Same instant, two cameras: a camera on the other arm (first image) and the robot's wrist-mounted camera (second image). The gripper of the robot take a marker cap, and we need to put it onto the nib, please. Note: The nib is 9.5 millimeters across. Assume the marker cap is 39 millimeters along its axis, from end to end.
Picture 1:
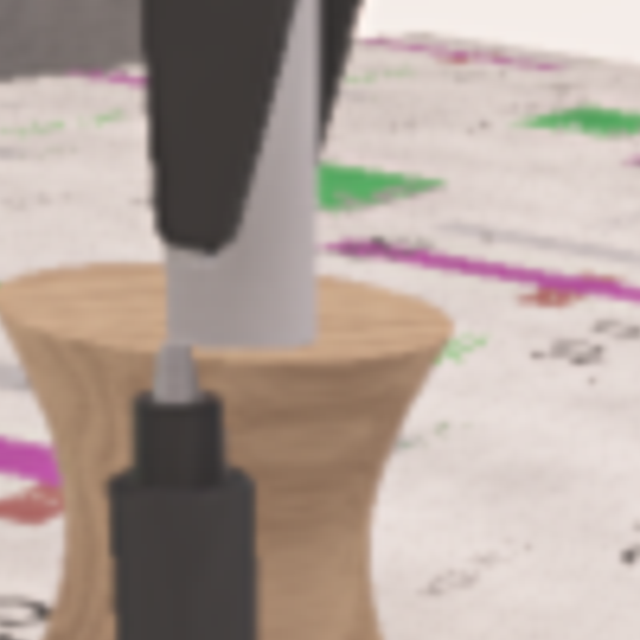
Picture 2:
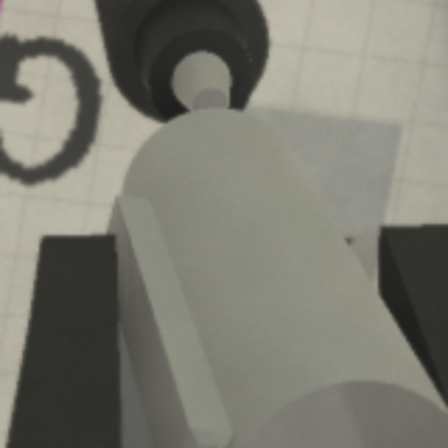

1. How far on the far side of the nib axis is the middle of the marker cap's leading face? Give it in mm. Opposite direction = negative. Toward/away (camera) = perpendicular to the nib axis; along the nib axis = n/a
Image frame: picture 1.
-2.4
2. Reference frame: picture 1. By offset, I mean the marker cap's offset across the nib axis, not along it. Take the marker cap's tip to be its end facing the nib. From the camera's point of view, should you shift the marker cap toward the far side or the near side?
The far side
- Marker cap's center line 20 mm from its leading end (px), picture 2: [271, 331]
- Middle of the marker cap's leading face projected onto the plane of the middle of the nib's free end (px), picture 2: [209, 193]
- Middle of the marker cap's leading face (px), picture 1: [242, 339]
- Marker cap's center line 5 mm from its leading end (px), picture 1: [242, 287]
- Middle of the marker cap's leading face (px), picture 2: [211, 197]
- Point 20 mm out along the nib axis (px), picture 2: [253, 221]
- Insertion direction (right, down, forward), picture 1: [-0.04, 0.94, 0.33]
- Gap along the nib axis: 0.8 mm
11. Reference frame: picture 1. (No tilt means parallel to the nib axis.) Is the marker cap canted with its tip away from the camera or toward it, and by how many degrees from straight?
Tip toward the camera, 2.9°
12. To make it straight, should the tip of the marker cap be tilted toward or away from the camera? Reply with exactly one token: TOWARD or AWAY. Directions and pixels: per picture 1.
AWAY
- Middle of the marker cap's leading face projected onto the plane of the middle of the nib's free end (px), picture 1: [243, 347]
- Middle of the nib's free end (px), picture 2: [210, 105]
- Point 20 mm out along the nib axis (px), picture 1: [165, 133]
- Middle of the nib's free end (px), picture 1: [174, 343]
